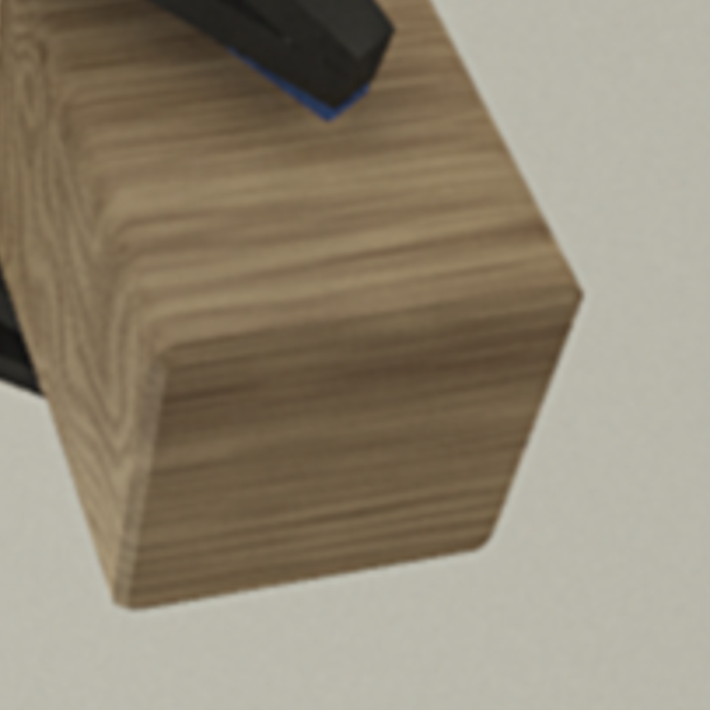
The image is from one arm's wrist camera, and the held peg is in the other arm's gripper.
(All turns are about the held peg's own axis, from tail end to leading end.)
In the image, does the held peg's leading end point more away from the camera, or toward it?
Toward

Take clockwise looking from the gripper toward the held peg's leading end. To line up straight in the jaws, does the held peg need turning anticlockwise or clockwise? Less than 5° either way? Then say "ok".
Anticlockwise

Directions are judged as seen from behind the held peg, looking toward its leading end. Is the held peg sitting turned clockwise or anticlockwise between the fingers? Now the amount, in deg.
Clockwise, 7°

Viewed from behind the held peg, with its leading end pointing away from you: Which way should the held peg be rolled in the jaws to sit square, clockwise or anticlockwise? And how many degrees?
Anticlockwise, 7°

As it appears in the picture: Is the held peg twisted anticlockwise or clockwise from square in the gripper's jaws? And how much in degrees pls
Anticlockwise, 7°
